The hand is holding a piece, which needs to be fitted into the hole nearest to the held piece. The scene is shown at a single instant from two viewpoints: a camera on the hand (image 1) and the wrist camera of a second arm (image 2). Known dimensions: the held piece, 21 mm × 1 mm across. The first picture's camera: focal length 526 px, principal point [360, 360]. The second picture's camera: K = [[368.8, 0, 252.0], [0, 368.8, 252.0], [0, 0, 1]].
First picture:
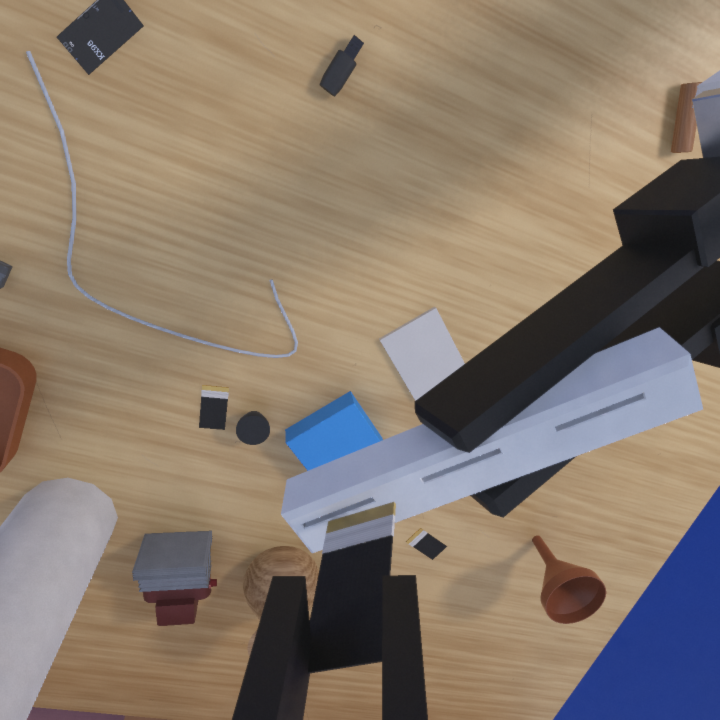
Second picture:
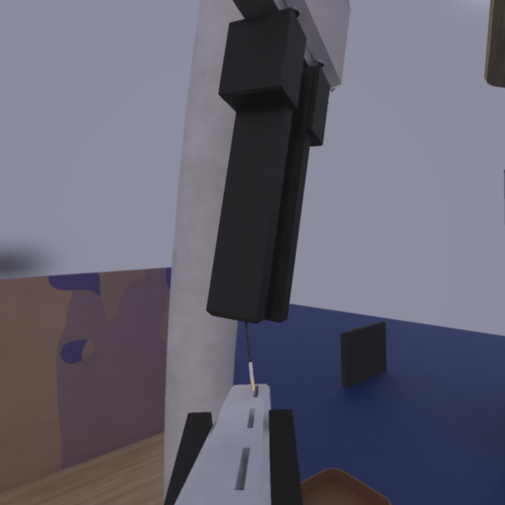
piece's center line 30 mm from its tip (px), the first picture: [346, 624]
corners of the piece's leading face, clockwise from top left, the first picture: [328, 521], [394, 501], [396, 503], [330, 523]
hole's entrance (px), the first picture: [337, 513]
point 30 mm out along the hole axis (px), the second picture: [252, 316]
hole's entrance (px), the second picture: [256, 390]

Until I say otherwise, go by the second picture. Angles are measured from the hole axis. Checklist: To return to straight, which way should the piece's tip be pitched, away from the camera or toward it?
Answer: The tip should be pitched 10° away from the camera.

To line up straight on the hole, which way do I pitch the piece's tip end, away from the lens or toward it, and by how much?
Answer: Away from the lens, 10°
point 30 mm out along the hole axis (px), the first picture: [333, 612]

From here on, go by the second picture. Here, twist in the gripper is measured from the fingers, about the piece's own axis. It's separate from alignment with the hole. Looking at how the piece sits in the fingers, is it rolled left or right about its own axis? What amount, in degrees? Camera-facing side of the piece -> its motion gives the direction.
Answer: right, 29 degrees
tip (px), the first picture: [361, 512]
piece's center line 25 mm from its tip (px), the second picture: [246, 325]
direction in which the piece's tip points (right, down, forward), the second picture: [0.11, 0.94, -0.32]

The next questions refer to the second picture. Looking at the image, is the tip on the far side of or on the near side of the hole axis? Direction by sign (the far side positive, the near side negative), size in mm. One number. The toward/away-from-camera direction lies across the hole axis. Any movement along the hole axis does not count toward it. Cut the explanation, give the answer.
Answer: -7

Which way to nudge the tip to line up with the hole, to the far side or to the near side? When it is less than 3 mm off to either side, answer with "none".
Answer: far side
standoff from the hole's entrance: 2 mm
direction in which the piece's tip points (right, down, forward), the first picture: [0.11, -0.60, 0.79]
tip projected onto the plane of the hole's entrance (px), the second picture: [253, 394]
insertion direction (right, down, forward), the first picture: [0.00, -0.48, 0.88]
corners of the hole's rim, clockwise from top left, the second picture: [255, 385], [258, 385], [257, 397], [252, 397]
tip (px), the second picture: [252, 389]
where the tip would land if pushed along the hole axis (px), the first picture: [361, 507]

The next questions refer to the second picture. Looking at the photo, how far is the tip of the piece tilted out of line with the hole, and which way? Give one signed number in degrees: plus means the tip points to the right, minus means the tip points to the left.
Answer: 4°

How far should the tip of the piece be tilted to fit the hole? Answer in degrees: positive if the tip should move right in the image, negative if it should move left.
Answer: -4°

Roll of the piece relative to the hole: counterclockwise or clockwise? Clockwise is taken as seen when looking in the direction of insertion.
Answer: counterclockwise

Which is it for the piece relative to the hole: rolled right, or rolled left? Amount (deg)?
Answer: right, 5 degrees
